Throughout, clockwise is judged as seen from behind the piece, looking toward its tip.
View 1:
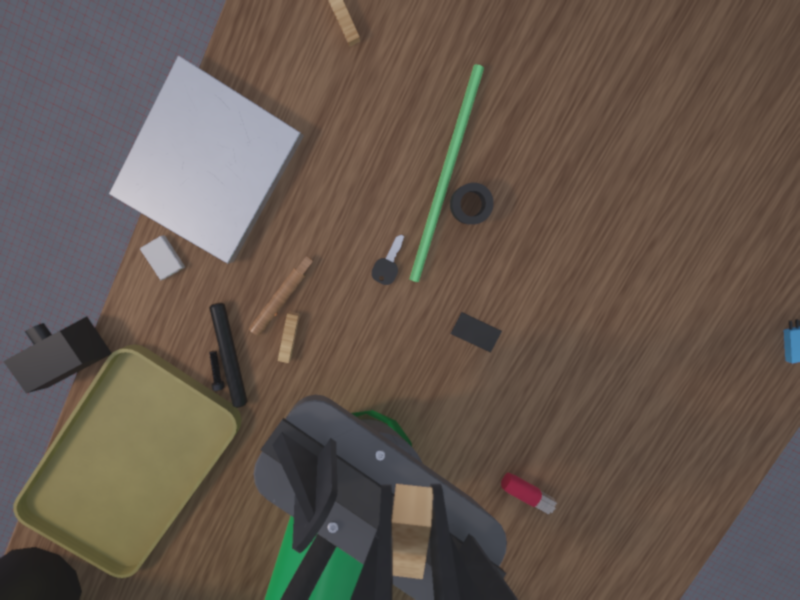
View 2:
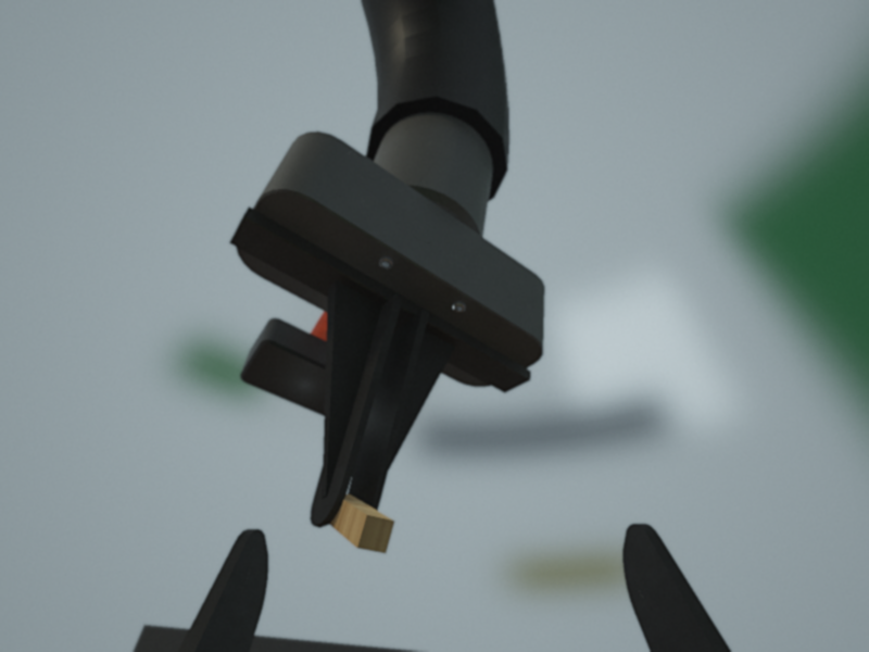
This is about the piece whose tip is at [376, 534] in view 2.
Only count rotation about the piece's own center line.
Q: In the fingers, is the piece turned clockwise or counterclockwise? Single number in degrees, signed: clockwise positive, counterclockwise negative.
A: +6.7
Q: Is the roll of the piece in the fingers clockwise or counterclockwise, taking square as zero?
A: clockwise
